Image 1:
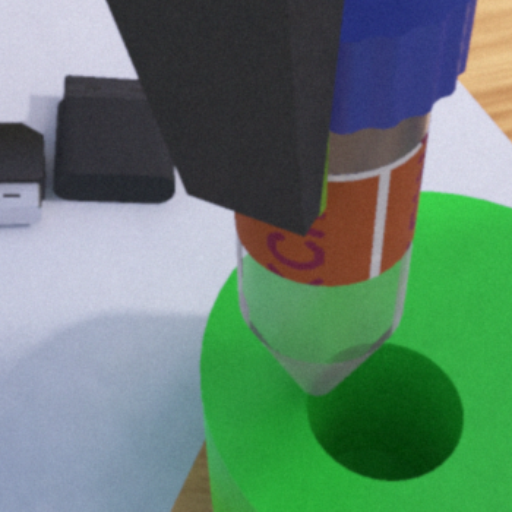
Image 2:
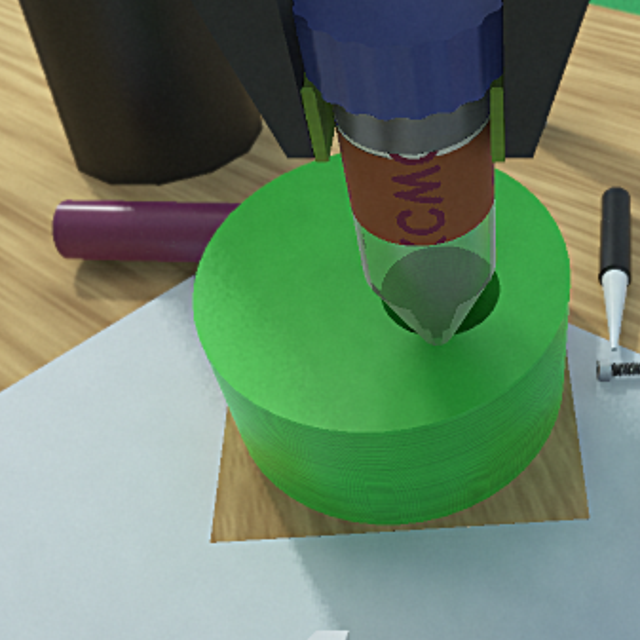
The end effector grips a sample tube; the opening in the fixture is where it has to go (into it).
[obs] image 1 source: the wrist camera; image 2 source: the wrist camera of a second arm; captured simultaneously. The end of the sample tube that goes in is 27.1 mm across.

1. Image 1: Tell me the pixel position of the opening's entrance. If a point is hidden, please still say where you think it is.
[384, 407]
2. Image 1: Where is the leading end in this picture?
[316, 379]
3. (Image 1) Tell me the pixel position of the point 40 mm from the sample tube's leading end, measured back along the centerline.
[323, 228]
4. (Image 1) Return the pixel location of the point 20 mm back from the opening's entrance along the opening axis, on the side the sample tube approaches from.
[393, 338]
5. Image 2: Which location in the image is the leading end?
[437, 333]
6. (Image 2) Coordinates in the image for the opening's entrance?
[440, 289]
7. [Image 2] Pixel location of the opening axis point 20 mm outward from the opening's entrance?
[434, 228]
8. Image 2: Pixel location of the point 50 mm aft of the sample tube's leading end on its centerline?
[419, 163]
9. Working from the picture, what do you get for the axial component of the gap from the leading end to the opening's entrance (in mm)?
0.2 mm
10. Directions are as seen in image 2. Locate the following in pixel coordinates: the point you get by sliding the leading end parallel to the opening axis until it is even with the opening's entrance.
[437, 333]
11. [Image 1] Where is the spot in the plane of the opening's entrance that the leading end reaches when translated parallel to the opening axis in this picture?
[316, 379]
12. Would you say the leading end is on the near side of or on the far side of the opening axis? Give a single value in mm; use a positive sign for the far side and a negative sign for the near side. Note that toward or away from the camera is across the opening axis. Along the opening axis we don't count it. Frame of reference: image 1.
+3.9
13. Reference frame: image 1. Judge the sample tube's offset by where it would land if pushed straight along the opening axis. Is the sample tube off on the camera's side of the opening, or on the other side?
the other side
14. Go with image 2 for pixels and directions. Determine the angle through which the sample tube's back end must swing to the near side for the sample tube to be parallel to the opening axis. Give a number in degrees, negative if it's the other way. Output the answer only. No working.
0
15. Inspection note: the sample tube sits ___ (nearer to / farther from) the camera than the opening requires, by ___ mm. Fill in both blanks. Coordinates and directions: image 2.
Nearer to, 12.9 mm
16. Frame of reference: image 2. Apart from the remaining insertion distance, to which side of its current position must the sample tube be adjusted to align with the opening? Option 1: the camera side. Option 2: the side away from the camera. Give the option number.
2
